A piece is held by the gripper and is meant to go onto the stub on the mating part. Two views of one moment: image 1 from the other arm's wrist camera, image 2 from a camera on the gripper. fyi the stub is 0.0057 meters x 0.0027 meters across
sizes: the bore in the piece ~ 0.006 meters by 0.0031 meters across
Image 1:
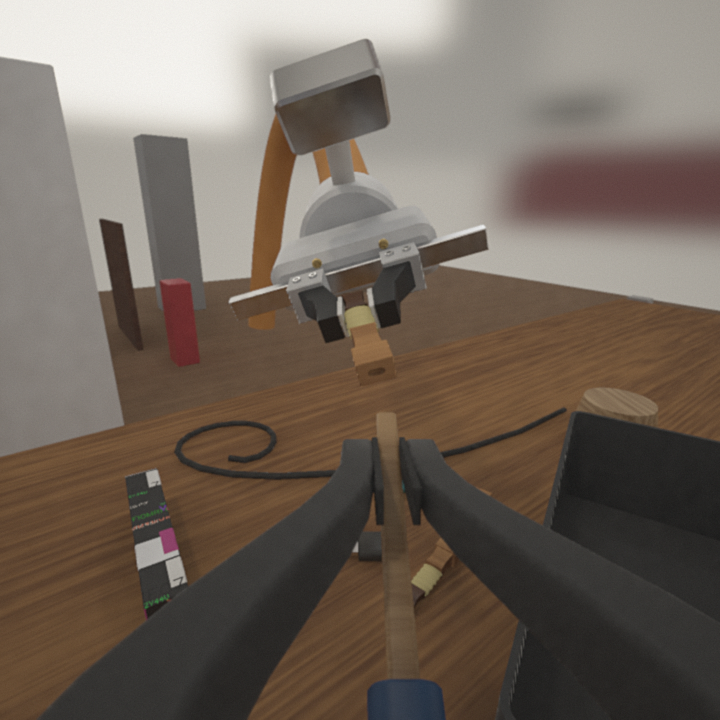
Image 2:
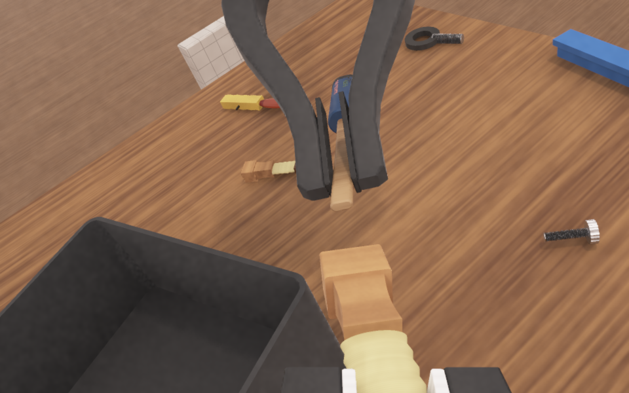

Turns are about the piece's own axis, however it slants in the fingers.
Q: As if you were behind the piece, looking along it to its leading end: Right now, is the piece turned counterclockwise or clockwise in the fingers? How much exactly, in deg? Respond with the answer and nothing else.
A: Counterclockwise, 5 deg

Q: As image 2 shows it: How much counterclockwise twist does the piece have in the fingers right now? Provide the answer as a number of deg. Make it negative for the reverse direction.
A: 5
